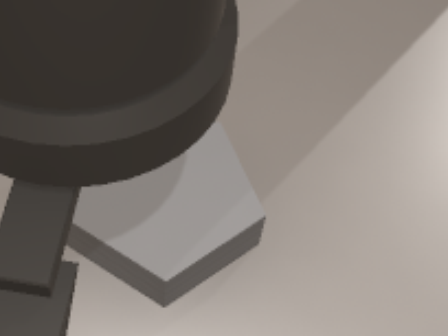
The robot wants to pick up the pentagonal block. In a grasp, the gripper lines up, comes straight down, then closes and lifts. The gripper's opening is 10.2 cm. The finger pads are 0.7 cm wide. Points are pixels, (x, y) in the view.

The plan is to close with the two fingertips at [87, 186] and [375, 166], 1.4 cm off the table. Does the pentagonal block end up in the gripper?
No.
